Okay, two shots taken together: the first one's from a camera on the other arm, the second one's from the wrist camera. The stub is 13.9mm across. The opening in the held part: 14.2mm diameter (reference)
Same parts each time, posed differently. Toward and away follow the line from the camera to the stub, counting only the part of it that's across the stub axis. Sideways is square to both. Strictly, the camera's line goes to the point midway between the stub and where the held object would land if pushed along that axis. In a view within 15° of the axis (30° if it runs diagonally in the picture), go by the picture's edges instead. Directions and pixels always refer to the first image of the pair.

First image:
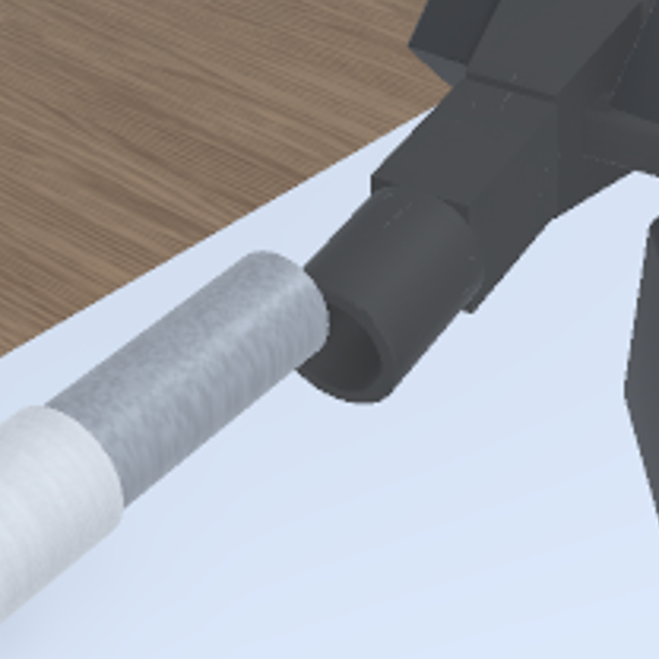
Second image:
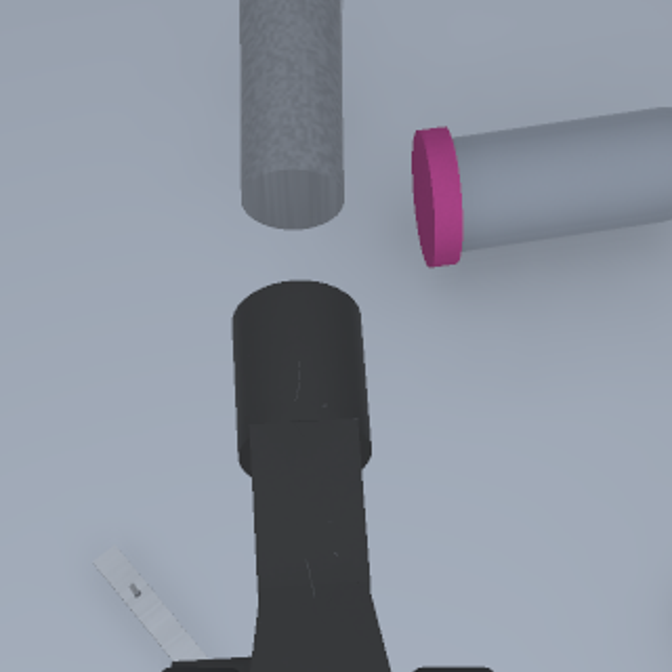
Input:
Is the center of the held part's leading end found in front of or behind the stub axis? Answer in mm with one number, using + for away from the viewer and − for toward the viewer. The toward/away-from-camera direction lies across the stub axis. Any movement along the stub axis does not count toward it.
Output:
9

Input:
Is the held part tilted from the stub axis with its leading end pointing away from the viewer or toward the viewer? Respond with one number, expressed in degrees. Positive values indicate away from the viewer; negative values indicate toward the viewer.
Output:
5

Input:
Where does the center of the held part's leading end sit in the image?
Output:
(332, 346)

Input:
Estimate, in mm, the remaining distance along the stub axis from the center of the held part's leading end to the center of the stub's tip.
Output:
11 mm

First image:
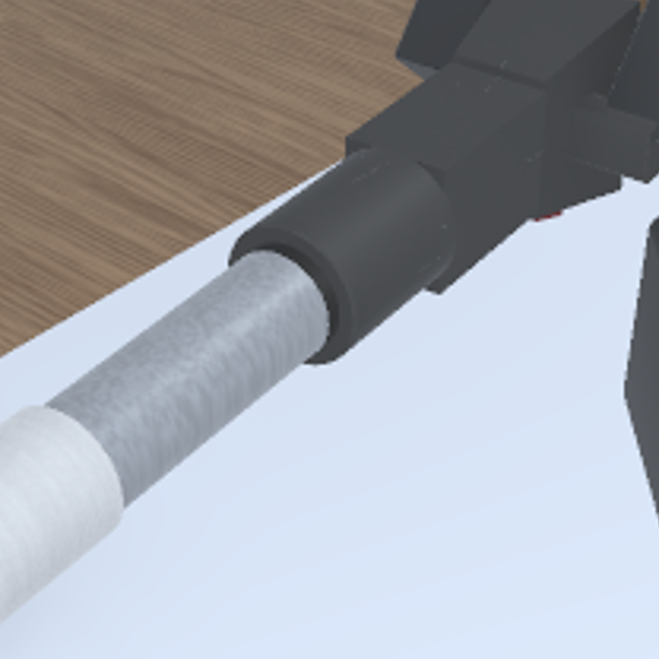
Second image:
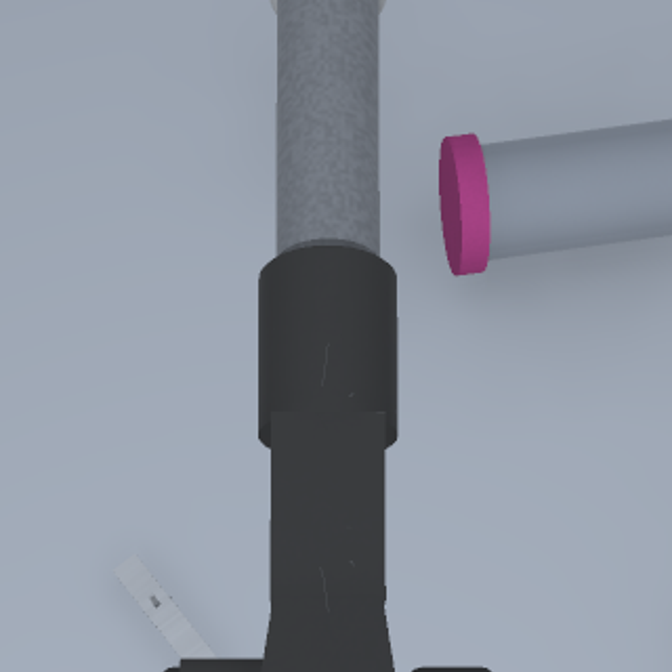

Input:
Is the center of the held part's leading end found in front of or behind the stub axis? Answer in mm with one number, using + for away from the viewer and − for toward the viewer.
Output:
0

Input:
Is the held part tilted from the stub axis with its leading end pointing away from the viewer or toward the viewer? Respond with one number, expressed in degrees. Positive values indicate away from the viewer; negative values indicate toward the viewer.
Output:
0

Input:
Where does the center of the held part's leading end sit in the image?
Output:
(289, 296)

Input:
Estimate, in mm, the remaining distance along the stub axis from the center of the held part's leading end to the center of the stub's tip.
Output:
2 mm

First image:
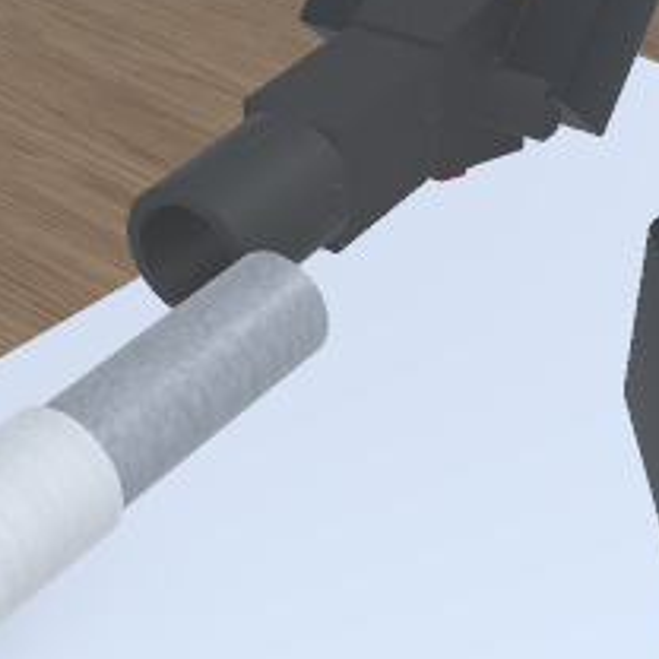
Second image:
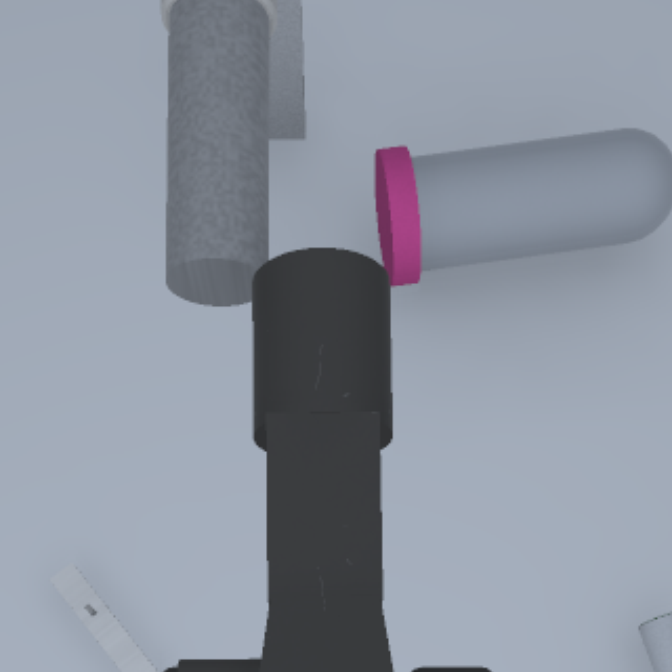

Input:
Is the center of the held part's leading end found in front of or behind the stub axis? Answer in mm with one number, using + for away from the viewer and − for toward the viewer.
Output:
9

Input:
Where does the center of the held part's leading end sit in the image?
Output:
(185, 257)

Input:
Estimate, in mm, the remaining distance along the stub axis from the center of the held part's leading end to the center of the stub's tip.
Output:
0 mm
